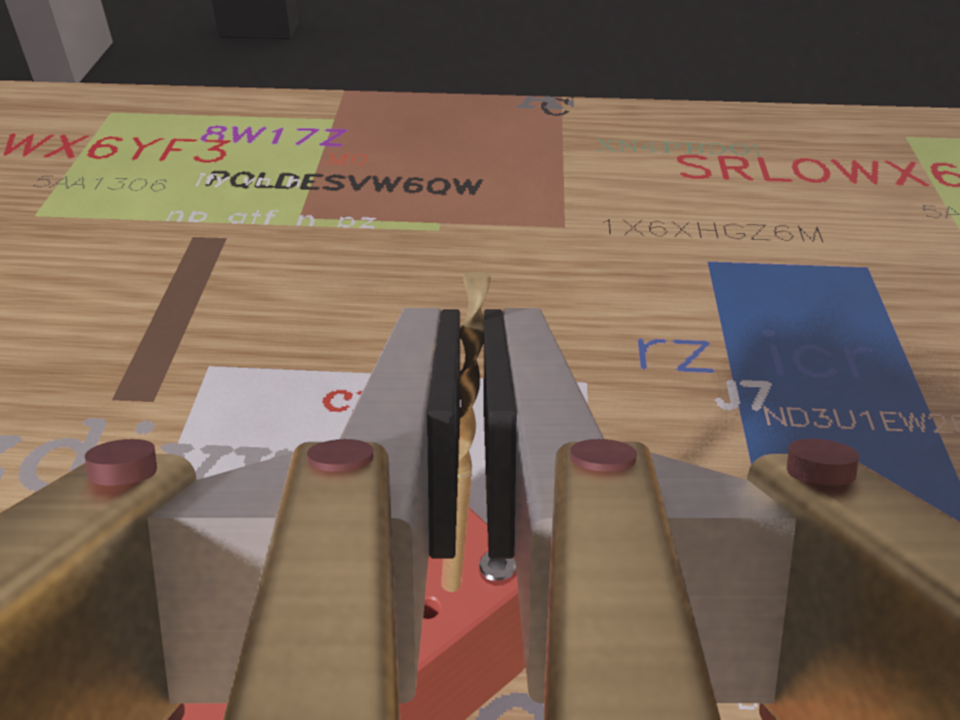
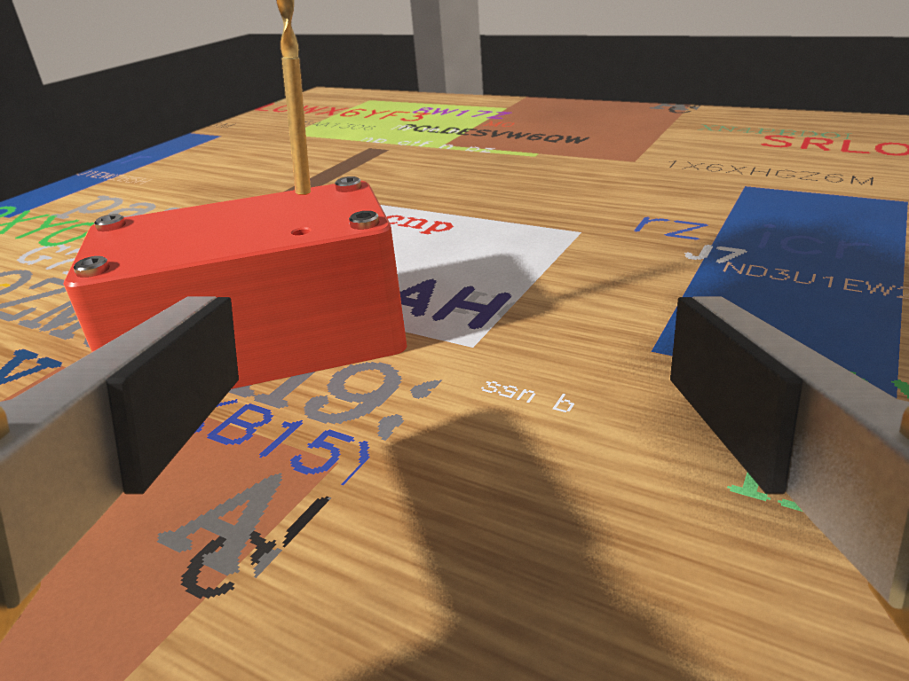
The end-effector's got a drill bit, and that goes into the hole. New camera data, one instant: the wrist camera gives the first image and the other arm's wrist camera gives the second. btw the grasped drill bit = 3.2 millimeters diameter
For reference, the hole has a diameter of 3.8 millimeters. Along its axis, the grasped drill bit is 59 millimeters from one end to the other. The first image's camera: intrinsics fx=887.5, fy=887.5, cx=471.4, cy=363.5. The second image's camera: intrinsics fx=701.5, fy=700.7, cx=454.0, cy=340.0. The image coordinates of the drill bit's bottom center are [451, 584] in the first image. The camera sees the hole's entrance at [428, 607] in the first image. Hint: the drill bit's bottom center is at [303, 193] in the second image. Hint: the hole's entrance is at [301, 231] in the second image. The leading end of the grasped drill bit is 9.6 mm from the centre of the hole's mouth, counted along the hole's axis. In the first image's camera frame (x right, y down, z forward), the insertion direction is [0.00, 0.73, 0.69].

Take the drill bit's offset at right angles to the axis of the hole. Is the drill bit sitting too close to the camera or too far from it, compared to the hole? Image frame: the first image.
Too close
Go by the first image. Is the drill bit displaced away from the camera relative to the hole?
No
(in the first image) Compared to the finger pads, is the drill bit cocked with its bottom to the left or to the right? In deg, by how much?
3.8° left
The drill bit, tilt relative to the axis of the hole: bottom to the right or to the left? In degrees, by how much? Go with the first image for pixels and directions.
4.1° left
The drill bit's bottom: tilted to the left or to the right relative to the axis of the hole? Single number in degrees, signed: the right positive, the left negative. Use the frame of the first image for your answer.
-4.1
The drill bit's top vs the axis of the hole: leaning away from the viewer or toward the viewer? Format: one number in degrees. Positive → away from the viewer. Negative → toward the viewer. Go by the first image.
4.0
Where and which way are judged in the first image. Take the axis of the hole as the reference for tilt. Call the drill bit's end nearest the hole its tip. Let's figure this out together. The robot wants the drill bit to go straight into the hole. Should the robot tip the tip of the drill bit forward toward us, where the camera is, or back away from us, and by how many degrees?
Back away from us, 4.0 degrees.
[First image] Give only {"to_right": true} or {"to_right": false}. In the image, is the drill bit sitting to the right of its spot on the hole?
{"to_right": true}
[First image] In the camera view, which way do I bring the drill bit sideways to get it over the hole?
To the left
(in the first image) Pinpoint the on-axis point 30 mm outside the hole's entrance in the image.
[421, 496]
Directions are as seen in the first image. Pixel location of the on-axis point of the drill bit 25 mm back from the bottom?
[460, 475]
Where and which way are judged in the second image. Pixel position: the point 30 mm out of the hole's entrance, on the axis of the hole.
[271, 88]
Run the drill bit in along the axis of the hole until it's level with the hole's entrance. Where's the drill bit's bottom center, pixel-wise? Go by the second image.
[311, 236]
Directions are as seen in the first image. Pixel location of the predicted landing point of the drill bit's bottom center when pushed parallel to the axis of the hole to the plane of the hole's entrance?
[452, 616]
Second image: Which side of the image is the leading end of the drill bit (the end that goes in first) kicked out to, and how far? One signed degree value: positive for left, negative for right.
5.6°
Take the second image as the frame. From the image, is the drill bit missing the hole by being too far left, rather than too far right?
No
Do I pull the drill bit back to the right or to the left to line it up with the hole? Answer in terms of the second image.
left
